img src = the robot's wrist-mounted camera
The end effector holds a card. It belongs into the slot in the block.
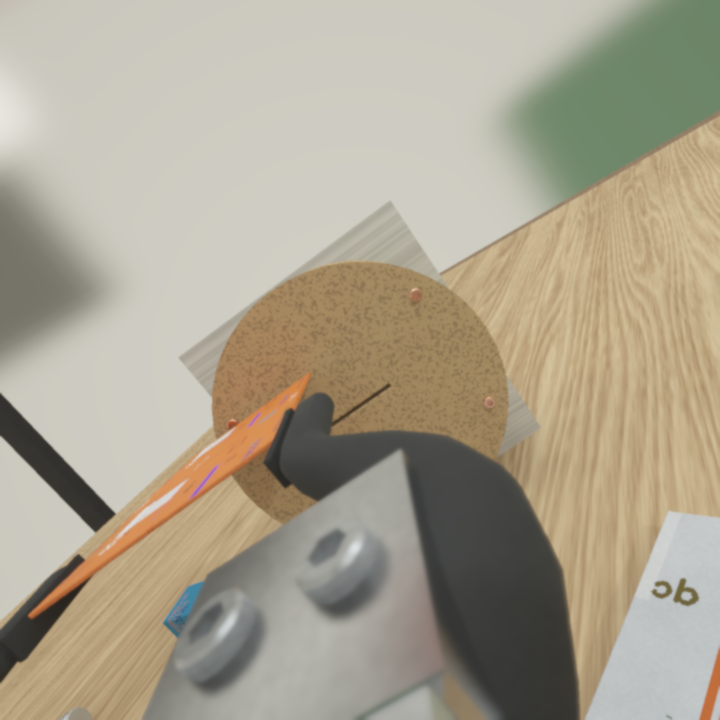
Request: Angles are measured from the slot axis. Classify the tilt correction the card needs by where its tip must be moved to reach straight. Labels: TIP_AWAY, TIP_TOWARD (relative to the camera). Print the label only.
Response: TIP_TOWARD

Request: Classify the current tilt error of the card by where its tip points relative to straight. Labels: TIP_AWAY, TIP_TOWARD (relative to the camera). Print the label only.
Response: TIP_AWAY

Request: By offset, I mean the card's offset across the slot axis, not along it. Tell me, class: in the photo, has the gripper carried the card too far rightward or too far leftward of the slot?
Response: It has carried it too far leftward.
